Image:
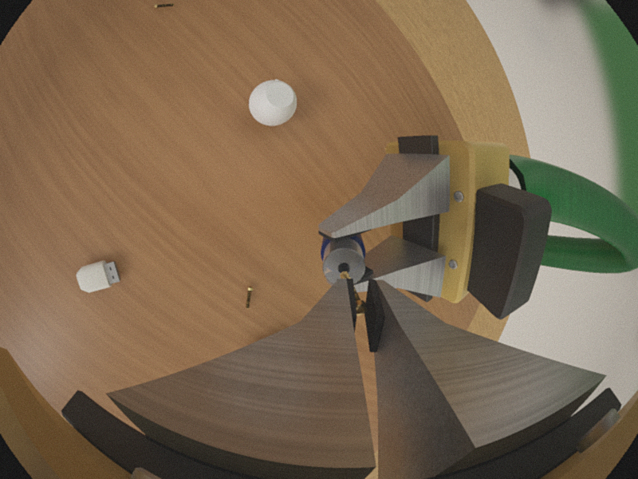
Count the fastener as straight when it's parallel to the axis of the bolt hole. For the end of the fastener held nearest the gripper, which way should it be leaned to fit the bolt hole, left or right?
left

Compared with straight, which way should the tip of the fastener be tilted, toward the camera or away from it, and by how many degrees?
Away from the camera, 11°

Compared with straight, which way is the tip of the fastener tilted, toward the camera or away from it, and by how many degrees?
Toward the camera, 11°
